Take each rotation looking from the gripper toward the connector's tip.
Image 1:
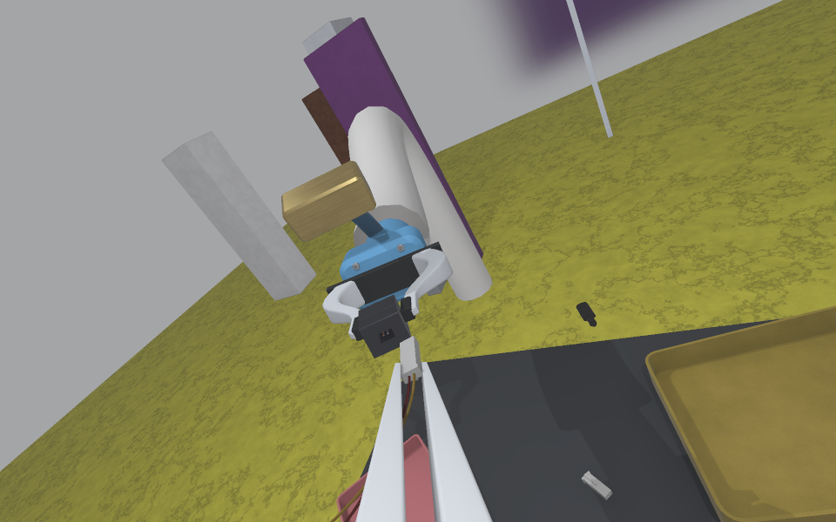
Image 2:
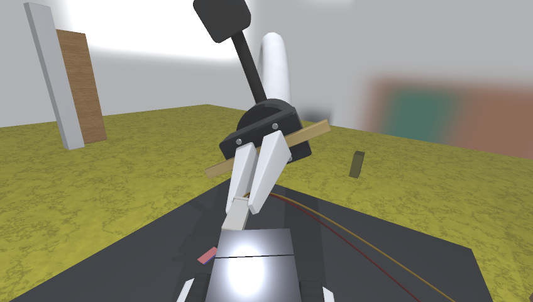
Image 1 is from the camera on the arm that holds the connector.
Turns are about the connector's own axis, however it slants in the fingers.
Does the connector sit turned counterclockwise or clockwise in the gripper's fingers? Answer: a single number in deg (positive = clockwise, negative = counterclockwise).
-31
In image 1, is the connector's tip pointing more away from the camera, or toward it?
away
